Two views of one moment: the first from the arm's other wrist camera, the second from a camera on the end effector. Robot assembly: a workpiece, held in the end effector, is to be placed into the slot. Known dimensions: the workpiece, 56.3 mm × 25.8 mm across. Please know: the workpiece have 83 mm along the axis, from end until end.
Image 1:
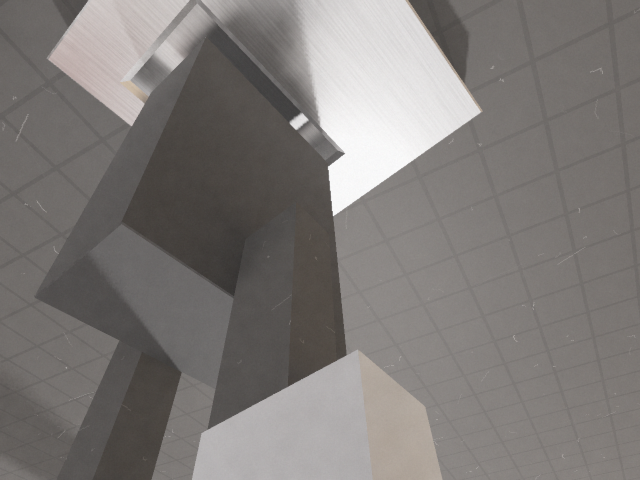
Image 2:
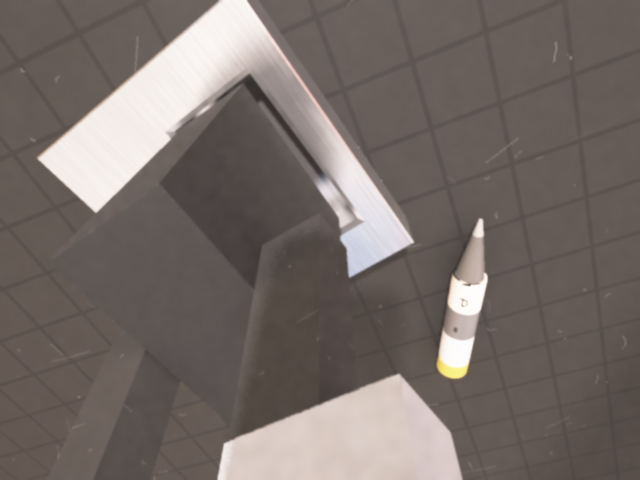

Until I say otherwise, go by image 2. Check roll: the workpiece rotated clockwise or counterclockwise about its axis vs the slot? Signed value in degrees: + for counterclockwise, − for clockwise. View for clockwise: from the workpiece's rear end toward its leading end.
-1
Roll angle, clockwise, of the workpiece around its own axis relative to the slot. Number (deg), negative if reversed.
1
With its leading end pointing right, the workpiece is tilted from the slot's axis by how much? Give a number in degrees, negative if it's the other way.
1
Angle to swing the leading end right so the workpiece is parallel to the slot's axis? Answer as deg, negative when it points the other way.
-1
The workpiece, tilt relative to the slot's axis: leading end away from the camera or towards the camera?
away
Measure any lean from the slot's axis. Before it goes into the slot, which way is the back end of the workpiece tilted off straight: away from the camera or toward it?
The back end is tilted 2° toward the camera.
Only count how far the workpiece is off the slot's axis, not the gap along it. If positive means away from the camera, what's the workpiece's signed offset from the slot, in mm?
-2 mm
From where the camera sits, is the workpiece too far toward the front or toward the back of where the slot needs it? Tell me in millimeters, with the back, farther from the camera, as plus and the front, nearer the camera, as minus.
-2 mm
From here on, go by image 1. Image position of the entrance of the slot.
[239, 120]
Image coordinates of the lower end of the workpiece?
[245, 129]
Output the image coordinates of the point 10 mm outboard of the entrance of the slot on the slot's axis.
[236, 133]
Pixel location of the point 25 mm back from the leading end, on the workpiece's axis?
[237, 171]
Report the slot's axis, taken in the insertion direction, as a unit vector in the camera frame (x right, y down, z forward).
[-0.02, -0.64, 0.77]
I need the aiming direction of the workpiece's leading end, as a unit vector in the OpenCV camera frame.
[-0.02, -0.67, 0.74]
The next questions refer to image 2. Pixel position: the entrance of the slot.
[270, 179]
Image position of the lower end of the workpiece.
[264, 174]
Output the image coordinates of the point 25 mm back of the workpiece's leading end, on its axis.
[254, 205]
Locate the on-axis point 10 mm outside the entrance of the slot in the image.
[267, 191]
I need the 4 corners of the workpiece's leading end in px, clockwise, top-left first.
[181, 128], [243, 83], [339, 217], [281, 250]
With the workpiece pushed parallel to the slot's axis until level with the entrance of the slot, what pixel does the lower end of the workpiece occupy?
[265, 172]
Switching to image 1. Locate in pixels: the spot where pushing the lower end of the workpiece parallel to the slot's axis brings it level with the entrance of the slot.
[245, 126]
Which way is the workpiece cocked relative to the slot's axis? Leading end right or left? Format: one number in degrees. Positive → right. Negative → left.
-1
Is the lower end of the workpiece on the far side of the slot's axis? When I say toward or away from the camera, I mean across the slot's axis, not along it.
yes
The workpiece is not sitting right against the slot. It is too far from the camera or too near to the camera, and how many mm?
Too far from the camera, by 2 mm.
